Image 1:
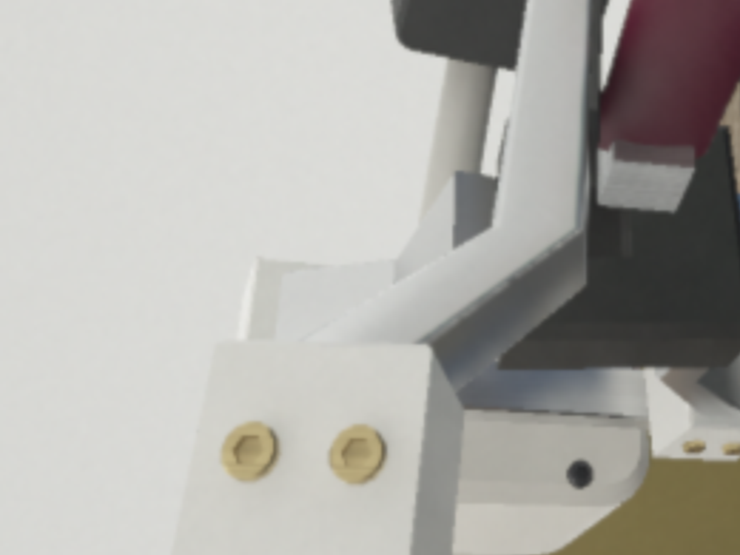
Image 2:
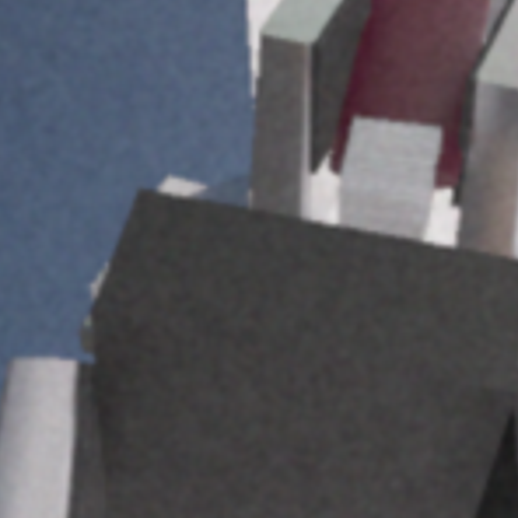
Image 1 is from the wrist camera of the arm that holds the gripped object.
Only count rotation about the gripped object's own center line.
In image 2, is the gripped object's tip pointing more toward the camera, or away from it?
Toward

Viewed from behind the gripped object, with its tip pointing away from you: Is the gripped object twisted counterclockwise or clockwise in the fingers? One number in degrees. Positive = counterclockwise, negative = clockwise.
1
